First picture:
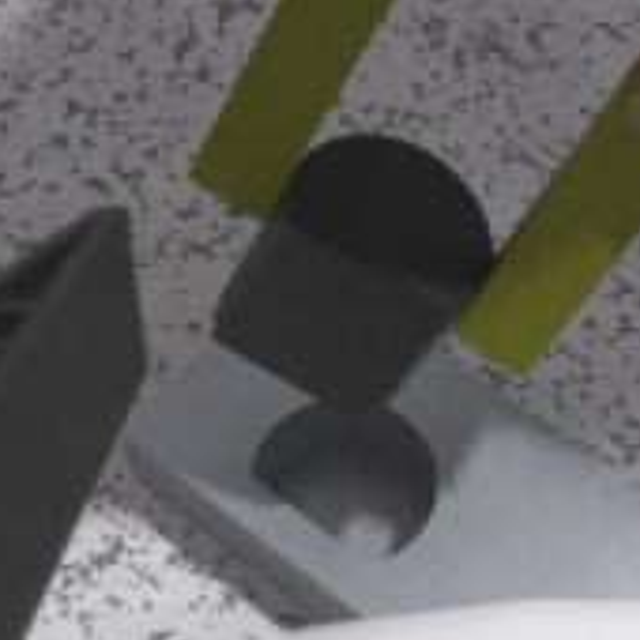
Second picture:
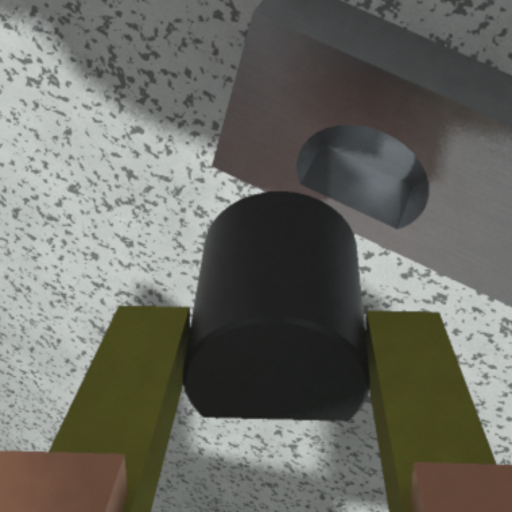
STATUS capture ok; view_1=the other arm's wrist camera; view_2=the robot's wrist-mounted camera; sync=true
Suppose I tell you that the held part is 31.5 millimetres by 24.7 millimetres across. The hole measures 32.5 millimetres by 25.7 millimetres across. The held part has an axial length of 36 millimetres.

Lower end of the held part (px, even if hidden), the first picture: [308, 343]
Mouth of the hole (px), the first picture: [344, 480]
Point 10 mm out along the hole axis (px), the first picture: [344, 454]
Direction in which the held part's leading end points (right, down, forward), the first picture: [-0.39, 0.43, 0.81]
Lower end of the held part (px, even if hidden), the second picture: [280, 251]
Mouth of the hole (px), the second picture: [361, 181]
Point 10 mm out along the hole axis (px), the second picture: [348, 208]
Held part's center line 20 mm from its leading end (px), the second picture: [278, 320]
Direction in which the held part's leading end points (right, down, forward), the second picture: [0.04, -0.57, 0.82]
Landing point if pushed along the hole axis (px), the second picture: [328, 157]
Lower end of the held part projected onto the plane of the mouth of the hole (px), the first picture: [312, 439]
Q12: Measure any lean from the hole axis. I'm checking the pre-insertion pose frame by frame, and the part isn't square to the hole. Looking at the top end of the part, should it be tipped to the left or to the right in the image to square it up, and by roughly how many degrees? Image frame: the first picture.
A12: To the left, about 21°
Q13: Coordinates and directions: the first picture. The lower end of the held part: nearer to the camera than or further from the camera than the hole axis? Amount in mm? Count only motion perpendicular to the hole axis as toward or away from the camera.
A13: 8.1 mm further
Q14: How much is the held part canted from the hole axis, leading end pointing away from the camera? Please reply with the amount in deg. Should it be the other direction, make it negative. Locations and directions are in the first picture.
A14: +1
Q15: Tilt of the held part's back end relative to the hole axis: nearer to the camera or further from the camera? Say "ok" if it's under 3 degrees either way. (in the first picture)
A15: ok
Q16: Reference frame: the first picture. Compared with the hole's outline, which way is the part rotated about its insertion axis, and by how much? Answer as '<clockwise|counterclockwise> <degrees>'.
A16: counterclockwise 17
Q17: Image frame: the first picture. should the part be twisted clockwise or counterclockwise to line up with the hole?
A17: clockwise
